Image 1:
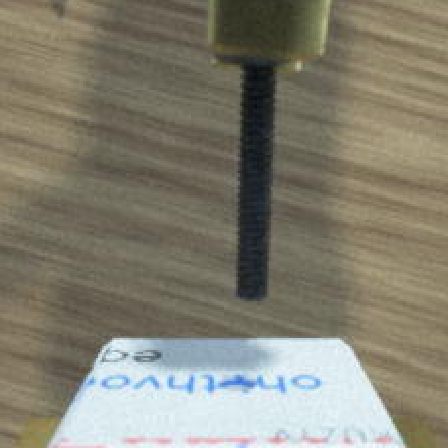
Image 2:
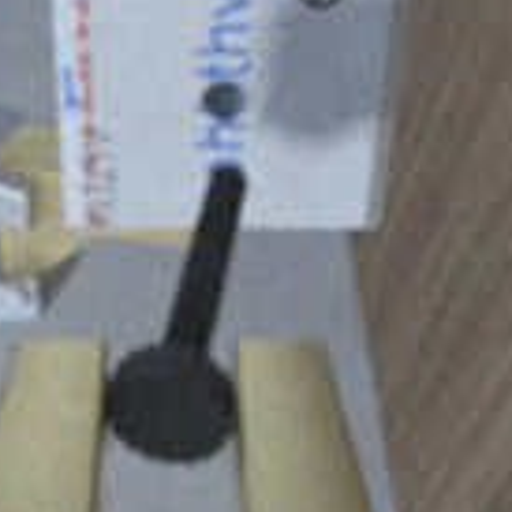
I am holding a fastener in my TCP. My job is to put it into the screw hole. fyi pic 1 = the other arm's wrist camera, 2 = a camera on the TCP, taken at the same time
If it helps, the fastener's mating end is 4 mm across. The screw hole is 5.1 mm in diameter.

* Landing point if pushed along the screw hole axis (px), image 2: [224, 114]
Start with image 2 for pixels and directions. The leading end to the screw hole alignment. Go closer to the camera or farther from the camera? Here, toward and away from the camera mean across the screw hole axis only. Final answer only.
Closer
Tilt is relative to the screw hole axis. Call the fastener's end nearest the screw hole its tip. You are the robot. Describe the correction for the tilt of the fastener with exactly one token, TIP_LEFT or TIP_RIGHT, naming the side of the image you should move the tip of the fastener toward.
TIP_LEFT
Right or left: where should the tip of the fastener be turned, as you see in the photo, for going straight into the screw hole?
left
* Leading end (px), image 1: [251, 295]
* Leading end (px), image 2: [228, 179]
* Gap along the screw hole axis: 11.8 mm
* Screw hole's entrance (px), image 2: [224, 100]
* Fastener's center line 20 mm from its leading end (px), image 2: [191, 323]
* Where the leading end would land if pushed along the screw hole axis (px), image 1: [250, 382]
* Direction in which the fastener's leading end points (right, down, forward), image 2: [0.18, -0.52, 0.84]
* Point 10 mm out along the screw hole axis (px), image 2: [228, 154]
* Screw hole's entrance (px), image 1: [237, 382]
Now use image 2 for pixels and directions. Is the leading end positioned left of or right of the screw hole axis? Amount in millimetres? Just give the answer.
0.2 mm left
